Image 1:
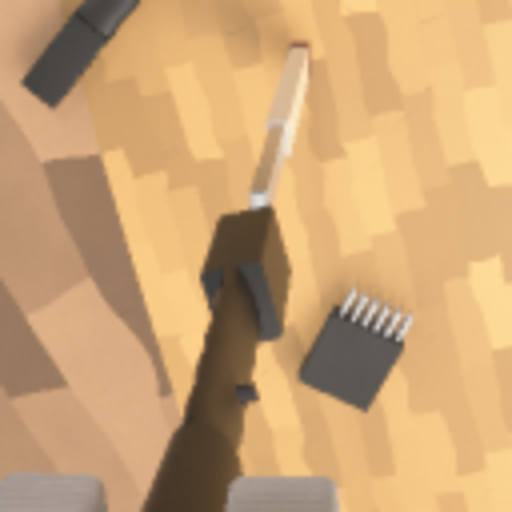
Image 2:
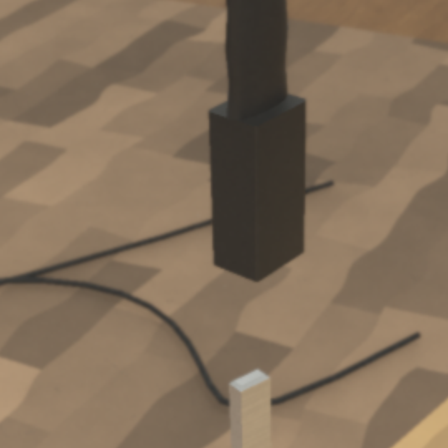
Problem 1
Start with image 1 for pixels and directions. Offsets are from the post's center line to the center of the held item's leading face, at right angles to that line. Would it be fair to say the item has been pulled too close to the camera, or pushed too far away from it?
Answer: pulled
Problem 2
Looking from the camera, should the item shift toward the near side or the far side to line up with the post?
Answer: Far side
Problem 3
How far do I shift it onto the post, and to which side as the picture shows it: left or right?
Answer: 1 mm to the left
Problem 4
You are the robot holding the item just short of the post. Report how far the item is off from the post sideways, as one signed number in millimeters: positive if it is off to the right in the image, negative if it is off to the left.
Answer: +1 mm
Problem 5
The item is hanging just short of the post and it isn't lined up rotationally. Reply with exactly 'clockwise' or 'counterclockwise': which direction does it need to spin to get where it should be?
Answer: clockwise
